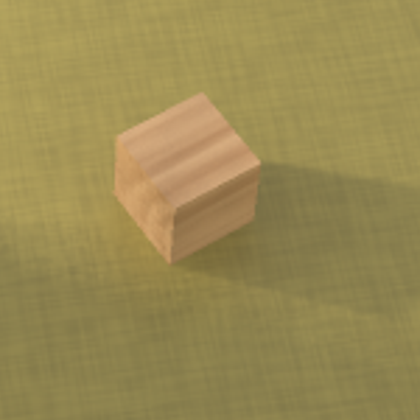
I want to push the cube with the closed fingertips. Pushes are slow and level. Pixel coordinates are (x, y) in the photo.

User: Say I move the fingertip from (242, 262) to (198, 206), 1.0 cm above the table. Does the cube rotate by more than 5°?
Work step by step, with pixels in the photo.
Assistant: In the photo, it goes mostly up.
The center of mass is at (186, 178). Projected to the push's height, it's at (185, 189).
The push's line passes through the center of mass.
Pushing up, through the center of mass, slides it with almost no turn.
Answer: No
